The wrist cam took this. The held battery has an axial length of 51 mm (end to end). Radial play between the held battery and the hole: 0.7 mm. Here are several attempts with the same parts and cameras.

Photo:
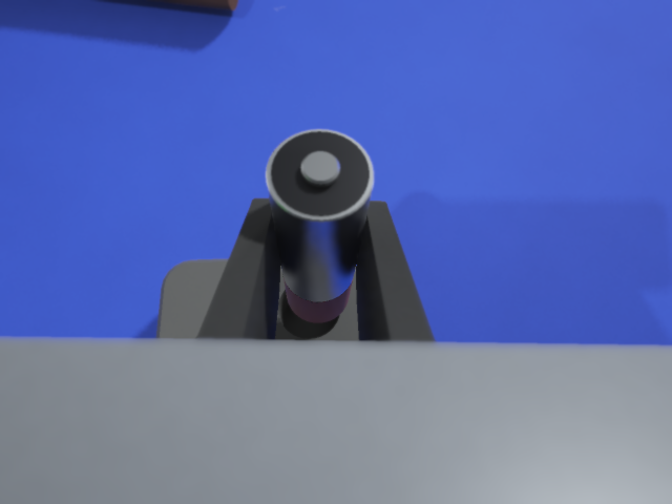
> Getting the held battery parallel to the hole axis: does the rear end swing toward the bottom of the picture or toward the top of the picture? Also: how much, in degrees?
down, 2.2 degrees
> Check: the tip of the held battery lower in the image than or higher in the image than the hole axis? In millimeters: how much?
higher, 0.7 mm

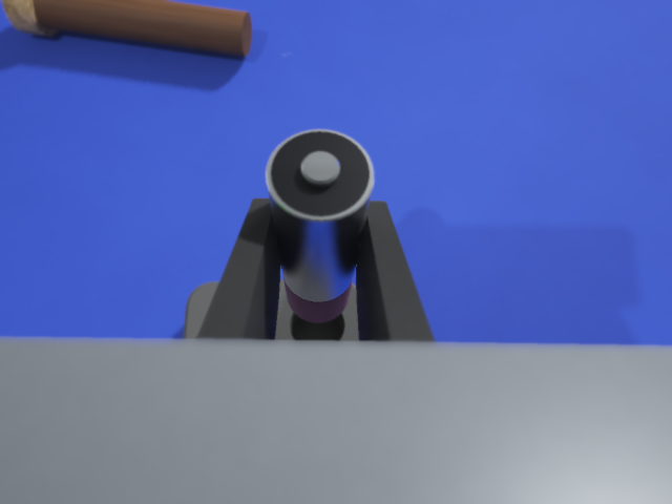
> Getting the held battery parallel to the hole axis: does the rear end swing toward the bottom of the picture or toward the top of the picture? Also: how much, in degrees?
0.0 degrees
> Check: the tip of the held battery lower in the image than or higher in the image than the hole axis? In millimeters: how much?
0.0 mm

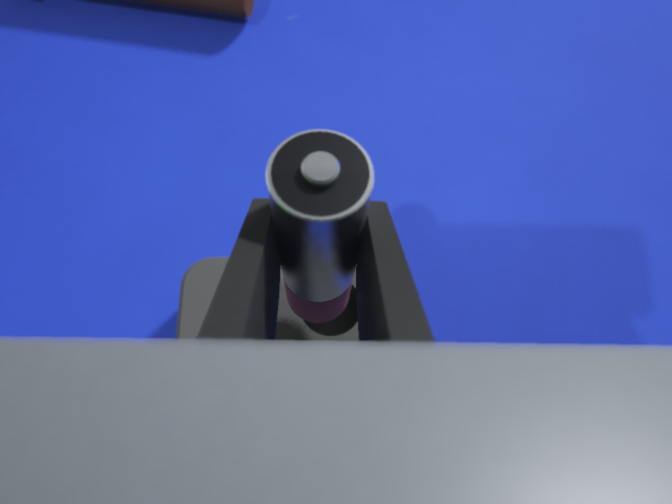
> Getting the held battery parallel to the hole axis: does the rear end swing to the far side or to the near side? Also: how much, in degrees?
0.0 degrees
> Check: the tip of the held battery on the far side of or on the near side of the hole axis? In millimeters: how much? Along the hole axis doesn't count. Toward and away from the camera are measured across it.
near side, 0.5 mm

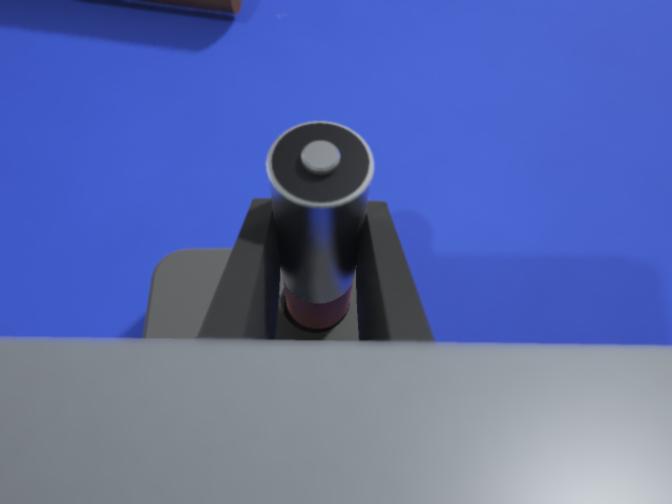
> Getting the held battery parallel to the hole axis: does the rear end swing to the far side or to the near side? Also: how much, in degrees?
0.0 degrees
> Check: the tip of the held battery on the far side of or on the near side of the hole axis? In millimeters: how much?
far side, 0.1 mm

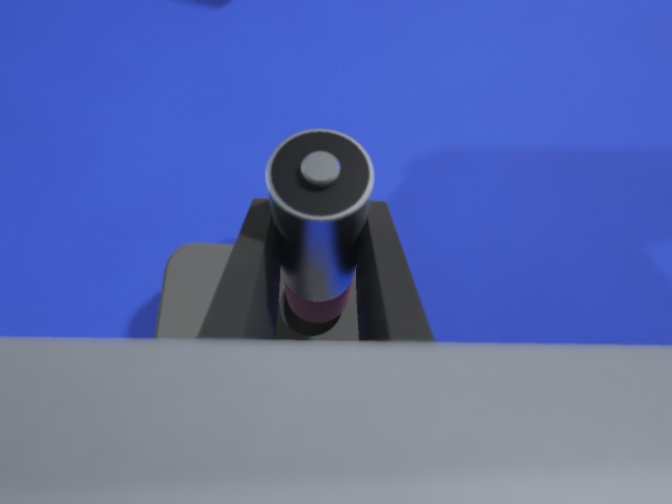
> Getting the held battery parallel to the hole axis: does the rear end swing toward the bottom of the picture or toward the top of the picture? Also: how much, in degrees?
down, 8.8 degrees
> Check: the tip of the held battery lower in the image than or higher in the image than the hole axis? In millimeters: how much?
higher, 1.2 mm

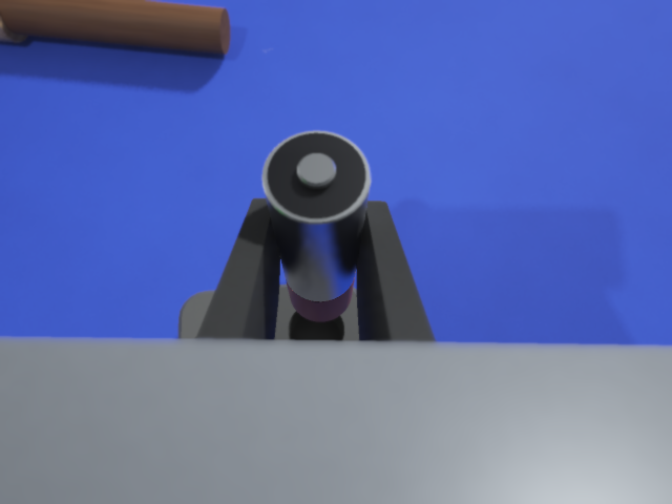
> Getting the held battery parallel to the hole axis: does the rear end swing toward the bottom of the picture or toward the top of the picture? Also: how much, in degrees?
0.0 degrees
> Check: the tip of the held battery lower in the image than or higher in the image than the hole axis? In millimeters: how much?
higher, 2.9 mm

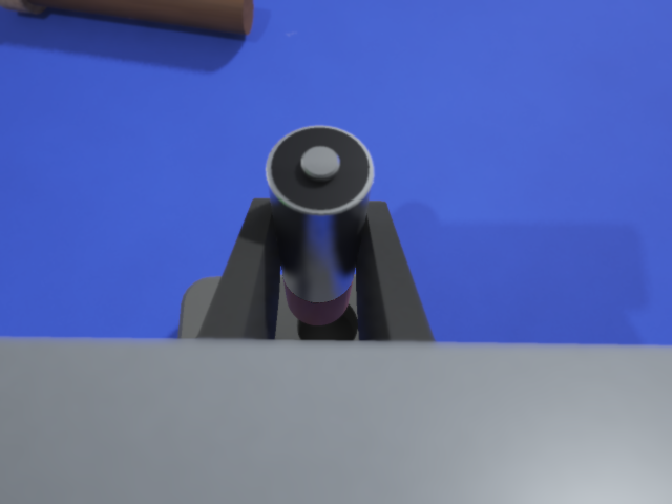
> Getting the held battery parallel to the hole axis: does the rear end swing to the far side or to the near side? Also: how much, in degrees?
near side, 1.7 degrees
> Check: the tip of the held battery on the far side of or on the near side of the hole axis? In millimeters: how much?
far side, 2.6 mm

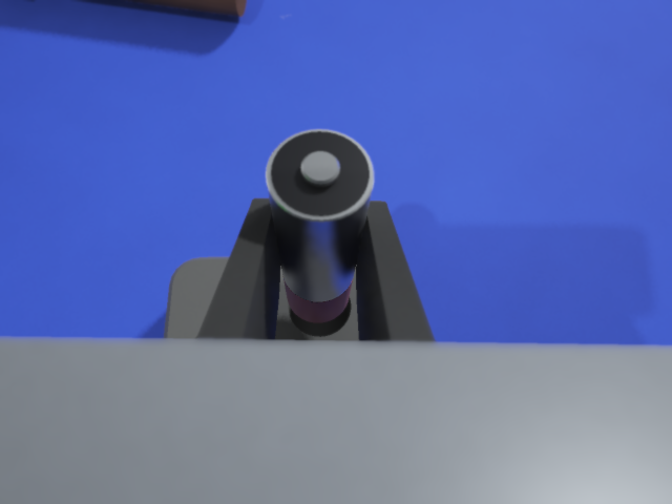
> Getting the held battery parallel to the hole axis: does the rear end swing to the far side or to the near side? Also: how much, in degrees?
0.0 degrees
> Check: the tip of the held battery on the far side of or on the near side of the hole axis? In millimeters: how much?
near side, 0.1 mm
